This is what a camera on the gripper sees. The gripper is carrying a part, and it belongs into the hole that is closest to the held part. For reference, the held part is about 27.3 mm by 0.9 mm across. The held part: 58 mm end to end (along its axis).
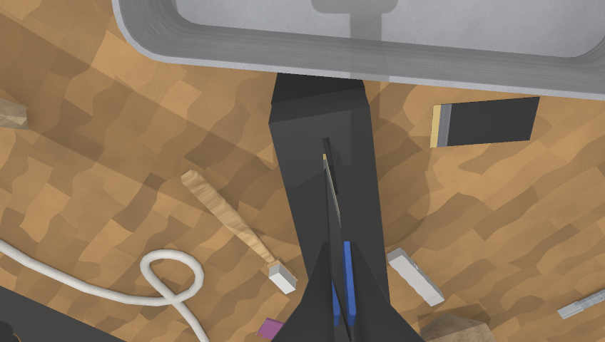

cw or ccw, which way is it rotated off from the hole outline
ccw

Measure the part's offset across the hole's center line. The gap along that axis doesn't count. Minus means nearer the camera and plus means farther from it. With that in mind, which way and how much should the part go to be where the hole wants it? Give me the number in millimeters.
+2.4 mm

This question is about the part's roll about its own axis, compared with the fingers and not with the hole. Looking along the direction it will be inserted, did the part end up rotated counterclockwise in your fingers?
Yes

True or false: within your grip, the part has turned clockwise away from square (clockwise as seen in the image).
False
